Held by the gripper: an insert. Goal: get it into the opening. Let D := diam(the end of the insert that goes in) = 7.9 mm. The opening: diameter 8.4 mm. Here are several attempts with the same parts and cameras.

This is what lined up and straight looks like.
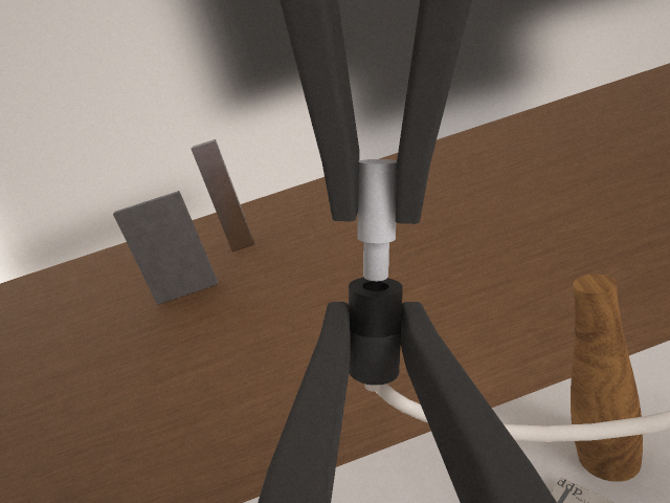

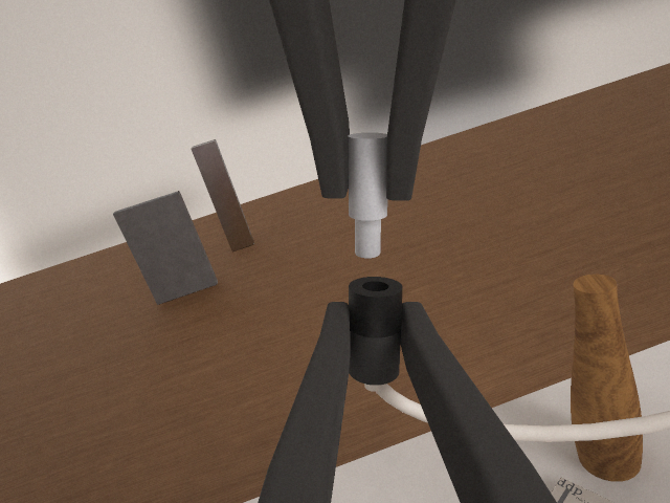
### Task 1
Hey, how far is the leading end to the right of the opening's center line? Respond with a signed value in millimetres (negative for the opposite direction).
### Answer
-3
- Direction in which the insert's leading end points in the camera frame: [0.02, 0.92, 0.39]

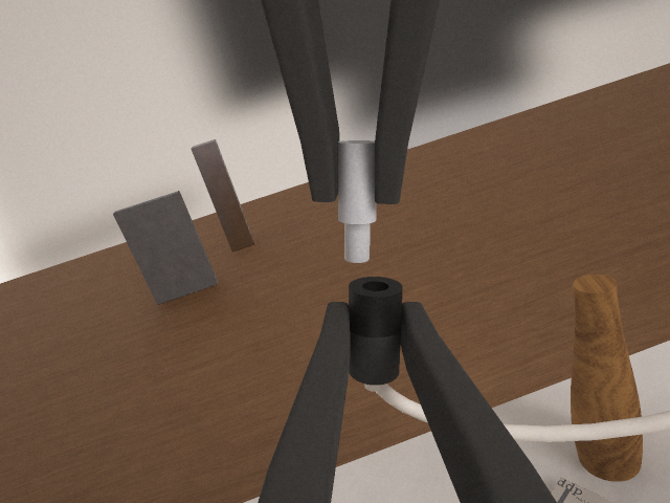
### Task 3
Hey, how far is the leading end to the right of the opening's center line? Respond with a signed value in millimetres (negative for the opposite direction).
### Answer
-6
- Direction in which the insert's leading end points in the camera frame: [0.01, 0.95, 0.31]

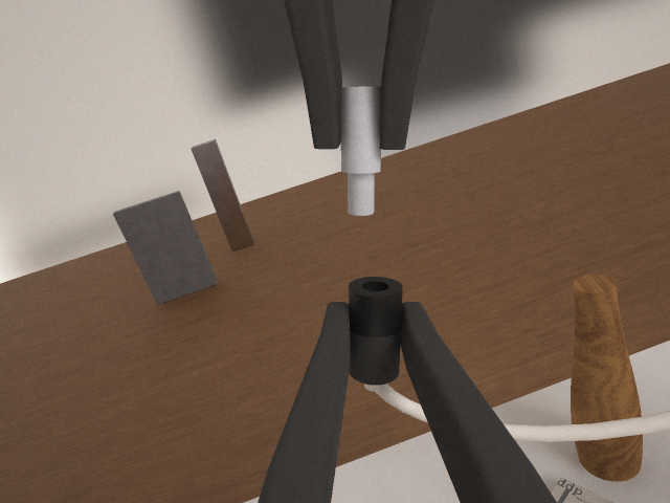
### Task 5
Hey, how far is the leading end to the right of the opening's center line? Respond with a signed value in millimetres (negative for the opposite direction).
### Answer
-5
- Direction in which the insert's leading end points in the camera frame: [0.02, 0.95, 0.30]

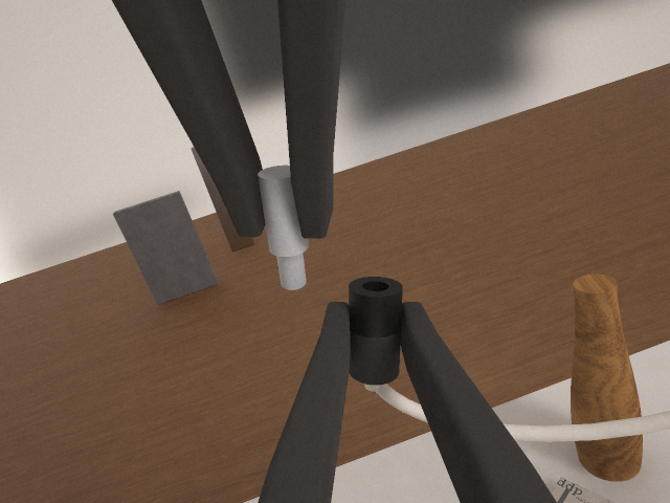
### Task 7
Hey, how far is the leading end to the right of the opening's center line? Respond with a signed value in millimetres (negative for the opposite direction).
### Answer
-26
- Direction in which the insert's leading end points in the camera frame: [0.07, 0.87, 0.48]
